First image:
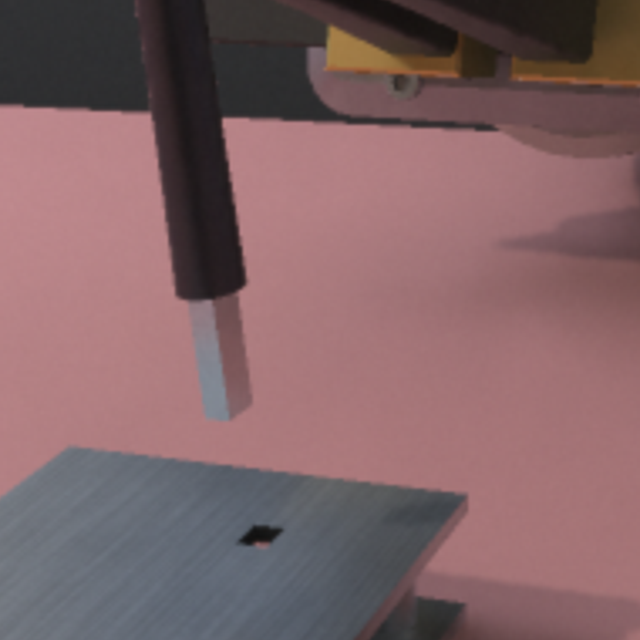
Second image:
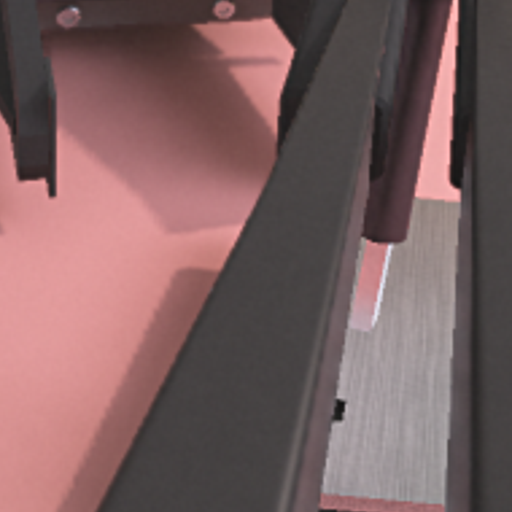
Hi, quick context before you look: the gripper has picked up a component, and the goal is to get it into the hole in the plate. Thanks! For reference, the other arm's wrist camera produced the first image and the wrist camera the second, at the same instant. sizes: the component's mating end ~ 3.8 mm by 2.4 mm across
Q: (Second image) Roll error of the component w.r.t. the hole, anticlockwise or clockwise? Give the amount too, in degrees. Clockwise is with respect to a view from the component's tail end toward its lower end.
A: Can't tell exactly from this view: somewhere between 32° clockwise and 1° clockwise. I'd look again from closer, or from another side.

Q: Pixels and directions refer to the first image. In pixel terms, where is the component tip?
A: (229, 412)

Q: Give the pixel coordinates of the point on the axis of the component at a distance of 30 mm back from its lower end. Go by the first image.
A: (175, 38)

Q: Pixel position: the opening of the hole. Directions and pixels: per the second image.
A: (331, 409)

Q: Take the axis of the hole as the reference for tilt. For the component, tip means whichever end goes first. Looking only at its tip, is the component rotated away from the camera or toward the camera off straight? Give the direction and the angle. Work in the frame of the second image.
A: Toward the camera, 3°

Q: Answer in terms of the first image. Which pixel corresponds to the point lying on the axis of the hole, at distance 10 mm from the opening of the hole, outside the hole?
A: (256, 423)

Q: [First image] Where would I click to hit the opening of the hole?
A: (260, 535)

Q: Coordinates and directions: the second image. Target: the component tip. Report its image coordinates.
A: (363, 322)

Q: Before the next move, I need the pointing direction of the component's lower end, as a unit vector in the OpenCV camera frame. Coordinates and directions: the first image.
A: [0.14, 0.89, 0.44]

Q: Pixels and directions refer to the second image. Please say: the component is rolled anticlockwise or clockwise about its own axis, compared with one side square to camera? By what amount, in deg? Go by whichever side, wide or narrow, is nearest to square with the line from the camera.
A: Hard to tell from this view: somewhere between 31° clockwise and 0°. I'd look again from closer, or from another side.

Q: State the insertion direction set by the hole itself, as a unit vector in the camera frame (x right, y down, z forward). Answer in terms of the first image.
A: [0.04, 0.90, 0.43]

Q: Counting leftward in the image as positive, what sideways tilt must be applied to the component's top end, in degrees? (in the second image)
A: 5°

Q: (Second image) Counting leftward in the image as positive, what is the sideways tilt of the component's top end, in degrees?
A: -5°

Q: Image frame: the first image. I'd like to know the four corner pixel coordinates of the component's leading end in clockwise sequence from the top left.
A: (205, 419), (229, 402), (253, 404), (229, 421)

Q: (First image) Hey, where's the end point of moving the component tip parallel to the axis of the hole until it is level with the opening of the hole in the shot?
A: (234, 532)

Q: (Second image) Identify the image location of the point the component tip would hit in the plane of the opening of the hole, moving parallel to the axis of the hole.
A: (353, 411)

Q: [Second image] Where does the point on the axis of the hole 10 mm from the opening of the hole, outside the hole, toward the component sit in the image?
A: (340, 326)

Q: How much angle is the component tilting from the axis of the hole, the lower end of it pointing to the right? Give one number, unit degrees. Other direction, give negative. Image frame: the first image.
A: 6

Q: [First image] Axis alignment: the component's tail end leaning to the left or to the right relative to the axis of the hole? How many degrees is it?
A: Left, 6°

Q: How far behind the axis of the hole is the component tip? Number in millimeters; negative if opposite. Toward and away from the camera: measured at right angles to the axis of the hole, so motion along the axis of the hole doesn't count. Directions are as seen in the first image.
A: 1.0

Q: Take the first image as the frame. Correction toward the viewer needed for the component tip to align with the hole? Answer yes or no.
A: Yes
